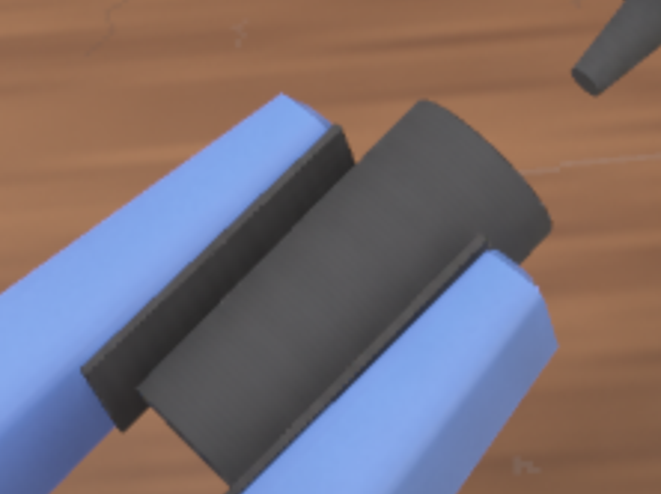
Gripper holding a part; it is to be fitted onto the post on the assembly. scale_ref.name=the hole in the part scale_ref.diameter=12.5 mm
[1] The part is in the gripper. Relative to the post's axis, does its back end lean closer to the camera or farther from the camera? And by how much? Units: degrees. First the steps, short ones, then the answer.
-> Leading end at (485, 164)
30 mm back along its center line: (238, 423)
If it were straight, that would be at (235, 416)
The difference has a component of 5.0 px farther from the camera
At about 1.78 px/mm, that's 5.0 / 1.78 = 2.8 mm
Its back end leans asin(2.8 / 30) = 5° that way, so its leading end points closer to the camera
Answer: Farther, 5°
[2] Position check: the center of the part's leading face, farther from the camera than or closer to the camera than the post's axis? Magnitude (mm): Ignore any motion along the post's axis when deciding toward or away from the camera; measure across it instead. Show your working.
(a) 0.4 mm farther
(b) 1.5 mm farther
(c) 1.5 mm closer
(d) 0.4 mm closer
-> Leading end at (485, 164), post at (584, 82)
Gap along the axis ≈ 12.3 mm
Pushed straight on, it lands at (580, 69)
Its miss has a component of 5.7 px closer to the camera
Scale that way ≈ 3.85 px/mm
Offset = 5.7 / 3.85 = 1.5 mm
Answer: c
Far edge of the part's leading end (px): (473, 177)
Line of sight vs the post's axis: 70°
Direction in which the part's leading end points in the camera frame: [0.68, -0.67, 0.31]
